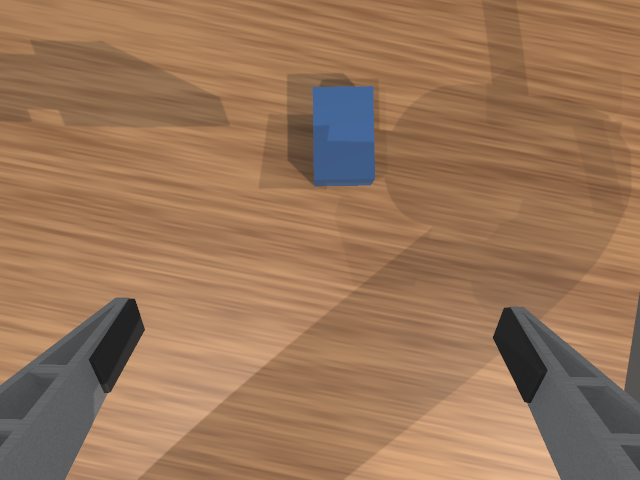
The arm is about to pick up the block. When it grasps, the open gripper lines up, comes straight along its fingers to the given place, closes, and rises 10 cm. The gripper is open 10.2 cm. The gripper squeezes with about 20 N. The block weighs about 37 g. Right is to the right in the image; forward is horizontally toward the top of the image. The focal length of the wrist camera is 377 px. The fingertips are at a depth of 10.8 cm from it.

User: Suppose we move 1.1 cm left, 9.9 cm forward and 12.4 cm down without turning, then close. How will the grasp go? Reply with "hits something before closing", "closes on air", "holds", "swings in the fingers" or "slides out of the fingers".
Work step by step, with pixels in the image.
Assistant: Open fingertips: (221, 125) and (383, 128)
Their height above the table: 0.8 cm
Way in: clear.
The fingers overlap it by 2.0 cm from their tips.
Width at the pads: 3.5 cm
Once gripped, the pads press on it head-on.
Weight: about 37 g
Center of mass: (342, 138)
The pads can hold that.
Answer: holds

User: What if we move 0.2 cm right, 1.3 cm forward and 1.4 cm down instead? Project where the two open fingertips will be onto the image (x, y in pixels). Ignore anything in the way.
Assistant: (170, 266) and (483, 273)

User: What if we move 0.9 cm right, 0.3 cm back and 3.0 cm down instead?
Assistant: (203, 309) and (482, 316)

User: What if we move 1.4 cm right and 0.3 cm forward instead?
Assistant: (188, 301) and (544, 310)
